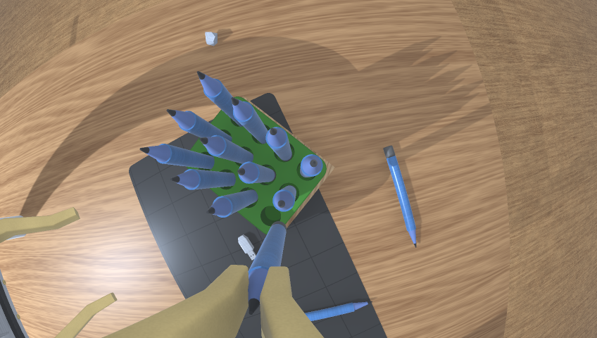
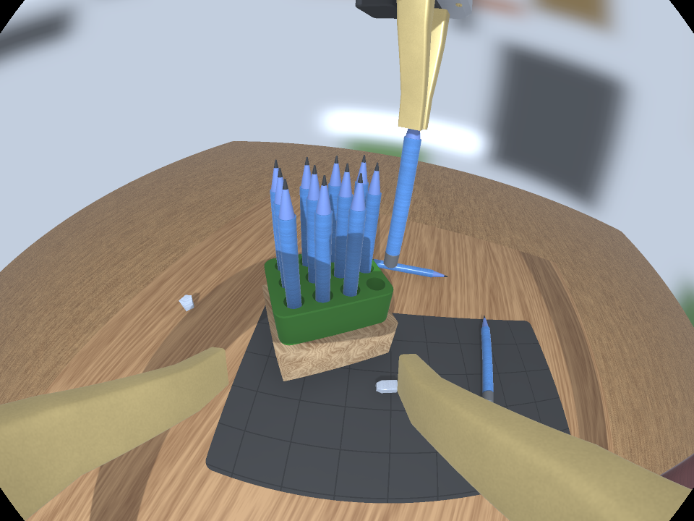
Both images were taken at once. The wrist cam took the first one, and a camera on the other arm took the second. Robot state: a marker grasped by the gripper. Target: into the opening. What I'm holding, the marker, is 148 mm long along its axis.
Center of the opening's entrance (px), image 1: (270, 216)
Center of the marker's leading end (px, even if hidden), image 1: (278, 228)
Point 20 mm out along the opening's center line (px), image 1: (268, 219)
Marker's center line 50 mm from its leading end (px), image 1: (274, 242)
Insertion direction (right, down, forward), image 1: [0.00, 0.04, 1.00]
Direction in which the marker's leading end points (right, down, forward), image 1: [-0.01, 0.04, 1.00]
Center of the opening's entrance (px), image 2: (375, 283)
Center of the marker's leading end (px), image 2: (390, 264)
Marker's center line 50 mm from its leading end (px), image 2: (399, 218)
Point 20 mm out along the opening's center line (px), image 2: (378, 268)
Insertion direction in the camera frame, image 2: [-0.06, 0.80, 0.59]
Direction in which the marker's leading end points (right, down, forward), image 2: [-0.07, 0.81, 0.59]
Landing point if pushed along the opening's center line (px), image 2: (386, 281)
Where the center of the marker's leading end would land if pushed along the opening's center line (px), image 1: (280, 224)

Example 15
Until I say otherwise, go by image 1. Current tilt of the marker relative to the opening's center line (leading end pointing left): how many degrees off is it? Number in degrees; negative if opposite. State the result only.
+0.8

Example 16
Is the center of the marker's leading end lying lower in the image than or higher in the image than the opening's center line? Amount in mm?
Lower, 8 mm

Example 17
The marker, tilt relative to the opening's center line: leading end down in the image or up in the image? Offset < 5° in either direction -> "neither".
neither

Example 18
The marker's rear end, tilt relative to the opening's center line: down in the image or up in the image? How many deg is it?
Down, 0.1°

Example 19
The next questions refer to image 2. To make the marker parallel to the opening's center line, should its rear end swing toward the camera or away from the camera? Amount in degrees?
Toward, 0.7°
